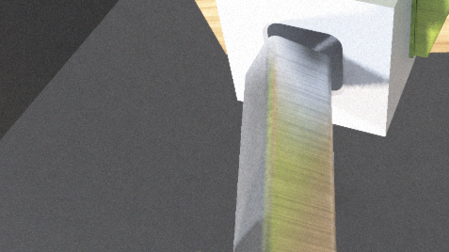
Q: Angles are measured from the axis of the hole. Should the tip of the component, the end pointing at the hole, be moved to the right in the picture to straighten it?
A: Yes
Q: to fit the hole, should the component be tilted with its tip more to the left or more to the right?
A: right
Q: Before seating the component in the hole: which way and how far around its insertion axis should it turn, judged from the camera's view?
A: counterclockwise 31°
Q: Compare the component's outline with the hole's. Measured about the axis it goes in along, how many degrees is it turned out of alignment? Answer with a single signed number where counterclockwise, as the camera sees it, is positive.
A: -31 degrees
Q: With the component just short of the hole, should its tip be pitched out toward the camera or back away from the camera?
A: Out toward the camera
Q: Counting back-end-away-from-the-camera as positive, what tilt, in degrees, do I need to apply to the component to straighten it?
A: 10 degrees
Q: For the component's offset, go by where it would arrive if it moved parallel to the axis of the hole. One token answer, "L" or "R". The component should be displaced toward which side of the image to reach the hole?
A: R
